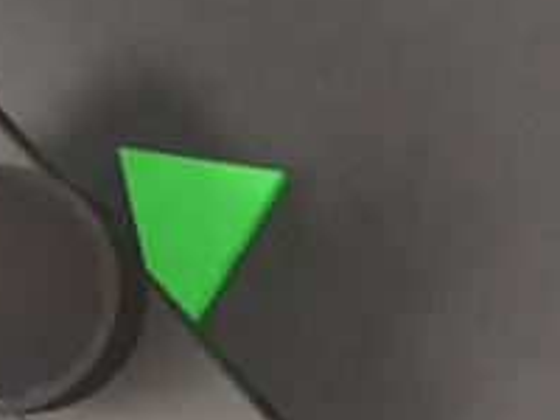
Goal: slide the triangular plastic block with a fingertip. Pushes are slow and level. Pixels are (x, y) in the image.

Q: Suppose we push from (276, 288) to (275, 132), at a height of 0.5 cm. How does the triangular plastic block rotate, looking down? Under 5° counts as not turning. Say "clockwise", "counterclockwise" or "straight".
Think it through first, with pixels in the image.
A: In the image, it goes mostly up.
The center of mass is at (192, 226).
The push's line passes right of the center of mass.
Pushing up, right of the center of mass, turns it counterclockwise.
Answer: counterclockwise
